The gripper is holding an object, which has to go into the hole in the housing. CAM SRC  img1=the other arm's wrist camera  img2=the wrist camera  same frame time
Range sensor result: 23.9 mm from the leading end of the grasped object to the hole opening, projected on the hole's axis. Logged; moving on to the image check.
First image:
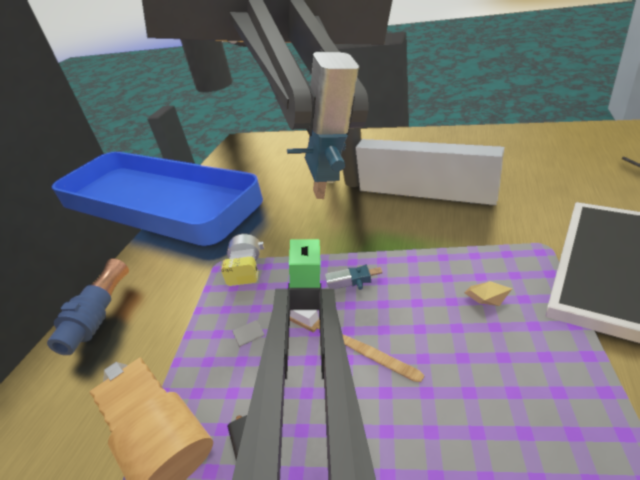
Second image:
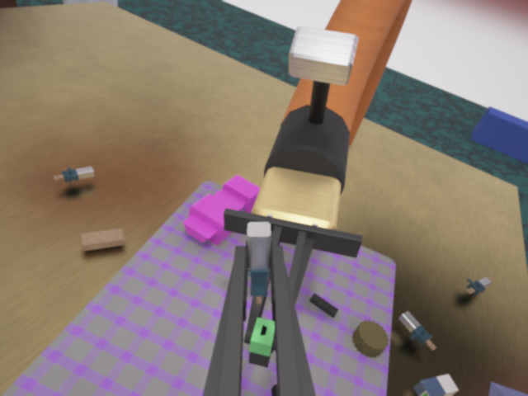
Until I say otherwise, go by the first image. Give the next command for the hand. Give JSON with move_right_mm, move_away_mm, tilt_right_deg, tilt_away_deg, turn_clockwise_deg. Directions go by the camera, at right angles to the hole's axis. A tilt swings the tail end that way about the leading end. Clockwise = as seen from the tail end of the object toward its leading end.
{"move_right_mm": -4.3, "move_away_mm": 0.6, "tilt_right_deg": -5, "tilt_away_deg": 5, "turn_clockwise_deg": 13}
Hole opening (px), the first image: [304, 251]
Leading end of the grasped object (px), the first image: [318, 194]
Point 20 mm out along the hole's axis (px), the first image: [304, 203]
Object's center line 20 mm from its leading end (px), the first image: [325, 139]
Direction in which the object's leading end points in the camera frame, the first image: [-0.11, 0.74, 0.66]
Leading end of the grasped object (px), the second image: [259, 299]
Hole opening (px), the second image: [263, 330]
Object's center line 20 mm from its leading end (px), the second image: [259, 269]
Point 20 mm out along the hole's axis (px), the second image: [266, 307]
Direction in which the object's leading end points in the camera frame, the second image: [-0.01, 0.86, 0.52]
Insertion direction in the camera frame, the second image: [-0.07, 0.79, 0.61]
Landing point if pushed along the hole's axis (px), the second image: [256, 327]
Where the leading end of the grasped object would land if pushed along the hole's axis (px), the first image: [316, 252]
